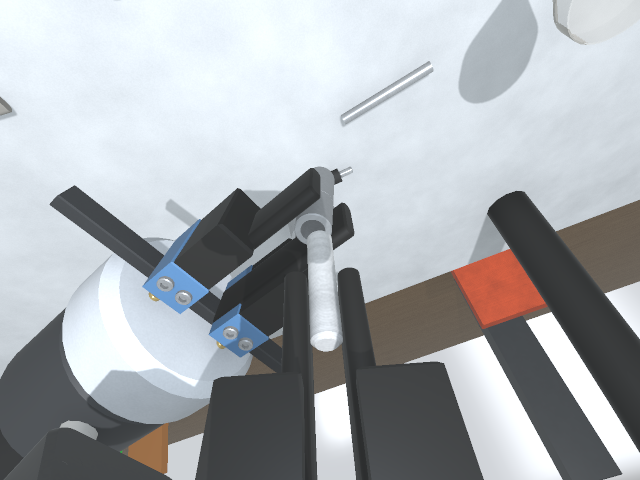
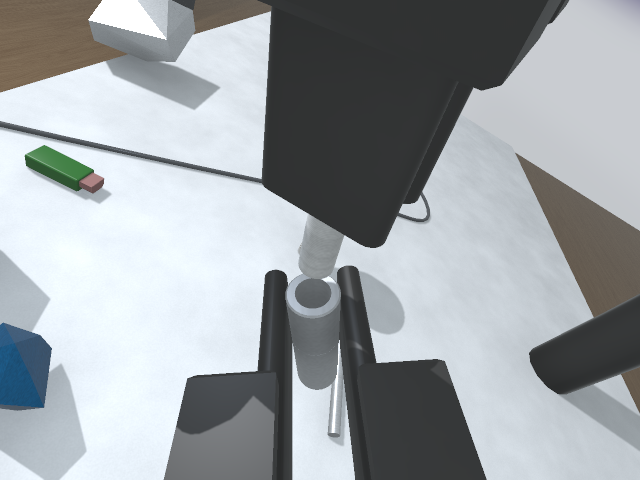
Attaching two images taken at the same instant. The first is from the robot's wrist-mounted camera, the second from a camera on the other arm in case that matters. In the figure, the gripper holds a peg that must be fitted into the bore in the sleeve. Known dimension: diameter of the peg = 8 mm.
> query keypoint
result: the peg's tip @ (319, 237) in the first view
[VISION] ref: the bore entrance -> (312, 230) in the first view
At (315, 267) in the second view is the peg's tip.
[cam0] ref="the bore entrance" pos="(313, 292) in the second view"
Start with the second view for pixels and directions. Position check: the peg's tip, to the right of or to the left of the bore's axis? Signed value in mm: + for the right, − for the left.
0.8
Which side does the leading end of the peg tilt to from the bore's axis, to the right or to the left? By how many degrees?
left, 10.6°
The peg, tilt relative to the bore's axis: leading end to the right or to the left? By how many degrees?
left, 10.6°
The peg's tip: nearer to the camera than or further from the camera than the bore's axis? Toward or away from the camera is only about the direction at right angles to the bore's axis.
further
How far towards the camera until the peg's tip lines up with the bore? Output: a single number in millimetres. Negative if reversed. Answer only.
2.6
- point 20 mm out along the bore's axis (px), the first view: (307, 266)
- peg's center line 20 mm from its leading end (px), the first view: (322, 285)
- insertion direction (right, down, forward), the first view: [0.06, -0.54, 0.84]
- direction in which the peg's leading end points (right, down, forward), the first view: [-0.05, -0.66, 0.75]
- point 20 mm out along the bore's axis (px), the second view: (309, 231)
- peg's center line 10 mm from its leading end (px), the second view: (323, 237)
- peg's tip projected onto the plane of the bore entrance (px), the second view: (316, 283)
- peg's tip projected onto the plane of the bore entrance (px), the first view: (320, 228)
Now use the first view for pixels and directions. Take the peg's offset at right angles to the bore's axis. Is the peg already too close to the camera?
Yes
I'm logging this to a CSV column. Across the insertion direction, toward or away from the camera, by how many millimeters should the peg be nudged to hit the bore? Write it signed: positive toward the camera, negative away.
-1.3
